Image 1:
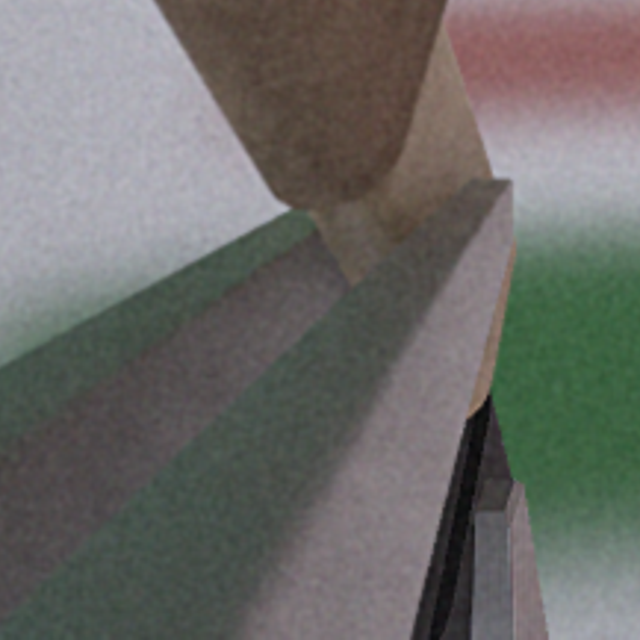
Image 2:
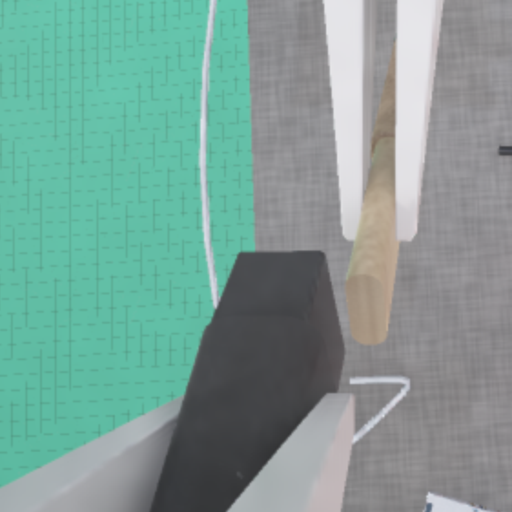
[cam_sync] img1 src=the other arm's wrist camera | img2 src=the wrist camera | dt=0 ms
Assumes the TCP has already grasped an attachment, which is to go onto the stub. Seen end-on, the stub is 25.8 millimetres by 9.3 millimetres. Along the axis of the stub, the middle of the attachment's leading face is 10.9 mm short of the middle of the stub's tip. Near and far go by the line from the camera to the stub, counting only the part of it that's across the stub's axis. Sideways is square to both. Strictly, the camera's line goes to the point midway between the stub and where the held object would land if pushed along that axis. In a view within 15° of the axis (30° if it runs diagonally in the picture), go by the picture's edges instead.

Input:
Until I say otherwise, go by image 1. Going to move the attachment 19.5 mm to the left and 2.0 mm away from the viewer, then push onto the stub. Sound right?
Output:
No. That move goes the wrong way. Shift the attachment 19.5 mm to the right and 2.0 mm away from the viewer. Then push it straight on.

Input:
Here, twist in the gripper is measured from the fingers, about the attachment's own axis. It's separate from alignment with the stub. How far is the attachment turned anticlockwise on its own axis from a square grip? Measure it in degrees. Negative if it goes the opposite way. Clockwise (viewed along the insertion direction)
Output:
0
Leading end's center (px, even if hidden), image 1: [360, 468]
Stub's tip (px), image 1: [470, 315]
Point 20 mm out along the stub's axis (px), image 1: [494, 373]
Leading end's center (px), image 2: [295, 305]
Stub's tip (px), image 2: [366, 311]
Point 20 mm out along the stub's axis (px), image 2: [353, 384]
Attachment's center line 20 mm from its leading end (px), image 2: [271, 390]
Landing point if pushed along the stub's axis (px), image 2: [306, 268]
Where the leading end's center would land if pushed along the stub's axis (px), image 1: [338, 439]

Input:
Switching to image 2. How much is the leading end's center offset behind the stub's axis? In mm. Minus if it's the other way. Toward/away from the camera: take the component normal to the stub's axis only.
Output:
-10.7
